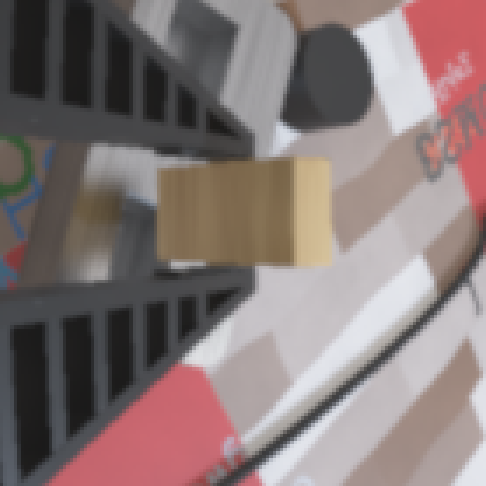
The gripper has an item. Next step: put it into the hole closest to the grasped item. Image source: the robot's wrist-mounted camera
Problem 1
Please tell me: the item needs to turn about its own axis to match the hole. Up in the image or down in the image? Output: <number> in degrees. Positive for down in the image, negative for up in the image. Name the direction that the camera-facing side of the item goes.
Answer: -20
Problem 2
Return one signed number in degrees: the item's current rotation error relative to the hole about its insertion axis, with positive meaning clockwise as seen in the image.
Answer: -20
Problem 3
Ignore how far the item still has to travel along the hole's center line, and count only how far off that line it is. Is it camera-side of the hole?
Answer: No.
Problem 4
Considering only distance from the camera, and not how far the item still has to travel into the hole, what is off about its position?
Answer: It is too far from the camera
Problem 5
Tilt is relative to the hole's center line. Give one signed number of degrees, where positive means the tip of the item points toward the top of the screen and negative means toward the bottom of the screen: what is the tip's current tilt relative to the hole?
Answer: 3
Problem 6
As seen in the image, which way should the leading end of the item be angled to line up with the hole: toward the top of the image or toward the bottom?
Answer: bottom
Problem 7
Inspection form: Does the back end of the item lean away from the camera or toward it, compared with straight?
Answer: The back end leans 3° toward the camera.
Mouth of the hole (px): (142, 258)
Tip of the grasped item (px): (175, 214)
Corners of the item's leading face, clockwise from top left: (156, 168), (192, 169), (193, 258), (157, 260)
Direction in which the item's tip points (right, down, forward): [-0.72, 0.00, 0.70]
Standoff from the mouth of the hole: 10 mm
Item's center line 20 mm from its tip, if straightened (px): (235, 207)
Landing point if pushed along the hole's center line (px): (149, 217)
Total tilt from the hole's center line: 5 degrees
